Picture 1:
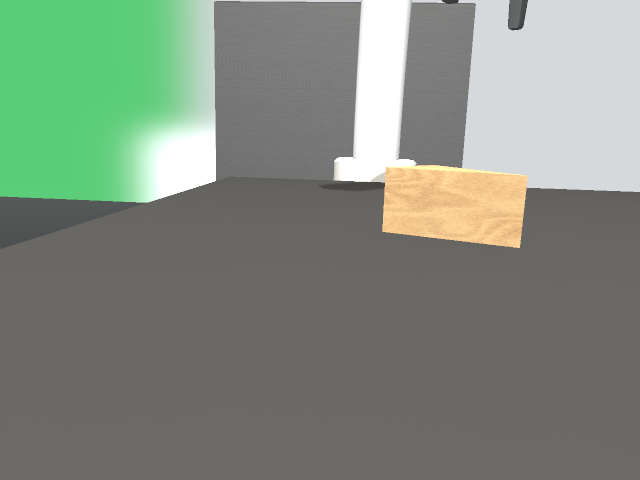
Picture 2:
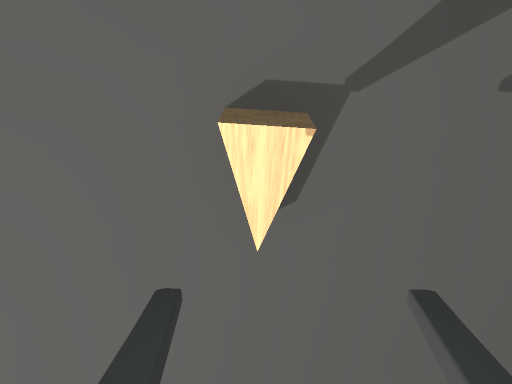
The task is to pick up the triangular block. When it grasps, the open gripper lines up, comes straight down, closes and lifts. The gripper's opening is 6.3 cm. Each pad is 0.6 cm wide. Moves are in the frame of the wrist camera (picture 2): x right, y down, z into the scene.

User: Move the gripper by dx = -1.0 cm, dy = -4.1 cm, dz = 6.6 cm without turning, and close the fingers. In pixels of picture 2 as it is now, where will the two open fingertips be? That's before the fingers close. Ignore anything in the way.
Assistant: [189, 164] and [327, 165]

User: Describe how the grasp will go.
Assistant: It's held firmly, and lifts cleanly.
